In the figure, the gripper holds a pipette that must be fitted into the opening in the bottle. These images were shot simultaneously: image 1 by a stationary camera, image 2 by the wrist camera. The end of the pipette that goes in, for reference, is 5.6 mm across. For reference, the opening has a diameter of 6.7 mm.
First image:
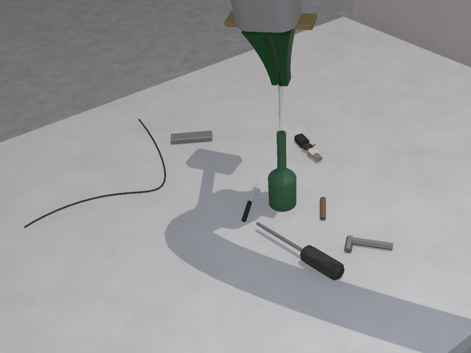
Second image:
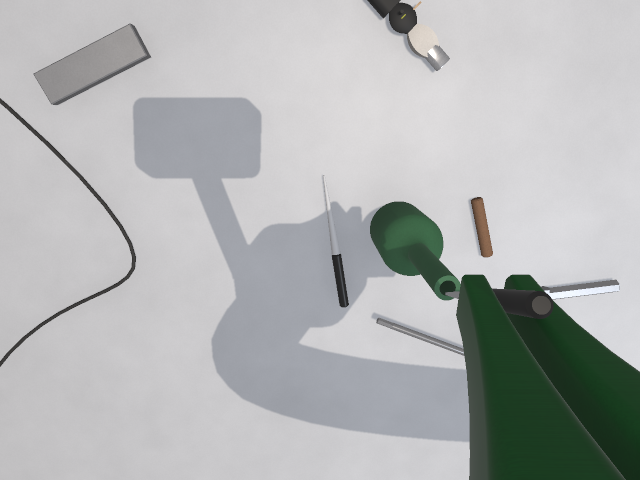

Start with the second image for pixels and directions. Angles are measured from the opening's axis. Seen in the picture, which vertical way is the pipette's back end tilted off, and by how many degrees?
Up, 20°
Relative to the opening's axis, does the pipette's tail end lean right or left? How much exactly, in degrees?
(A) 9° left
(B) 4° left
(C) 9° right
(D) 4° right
B
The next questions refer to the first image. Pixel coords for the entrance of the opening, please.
[281, 132]
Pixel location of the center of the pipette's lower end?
[279, 129]
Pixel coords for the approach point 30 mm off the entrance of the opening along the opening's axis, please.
[280, 110]
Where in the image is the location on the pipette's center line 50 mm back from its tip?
[281, 85]
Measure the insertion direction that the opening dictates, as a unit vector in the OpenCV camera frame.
[0.06, 0.79, 0.61]
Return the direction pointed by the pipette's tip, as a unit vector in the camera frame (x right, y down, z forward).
[-0.01, 0.95, 0.31]
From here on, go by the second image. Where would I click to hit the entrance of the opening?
[447, 288]
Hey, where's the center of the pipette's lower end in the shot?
[446, 293]
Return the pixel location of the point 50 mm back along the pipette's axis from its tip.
[487, 298]
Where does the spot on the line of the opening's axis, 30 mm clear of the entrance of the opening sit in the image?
[473, 318]
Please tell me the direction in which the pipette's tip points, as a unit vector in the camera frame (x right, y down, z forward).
[0.03, 0.09, 1.00]
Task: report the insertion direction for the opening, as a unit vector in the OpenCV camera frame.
[-0.03, -0.25, 0.97]
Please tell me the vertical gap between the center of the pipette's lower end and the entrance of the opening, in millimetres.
5.1 mm
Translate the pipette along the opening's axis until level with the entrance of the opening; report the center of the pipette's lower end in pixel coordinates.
[443, 289]
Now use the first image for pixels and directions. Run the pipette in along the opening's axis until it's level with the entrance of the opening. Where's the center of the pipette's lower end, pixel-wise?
[279, 132]
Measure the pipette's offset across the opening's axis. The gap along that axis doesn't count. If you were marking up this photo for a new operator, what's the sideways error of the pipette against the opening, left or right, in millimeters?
Left, 1.9 mm
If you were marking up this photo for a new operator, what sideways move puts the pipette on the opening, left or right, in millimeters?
Right, 1.9 mm
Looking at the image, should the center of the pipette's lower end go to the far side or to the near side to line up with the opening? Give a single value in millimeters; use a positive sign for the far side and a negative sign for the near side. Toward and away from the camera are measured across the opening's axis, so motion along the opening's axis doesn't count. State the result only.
-0.2
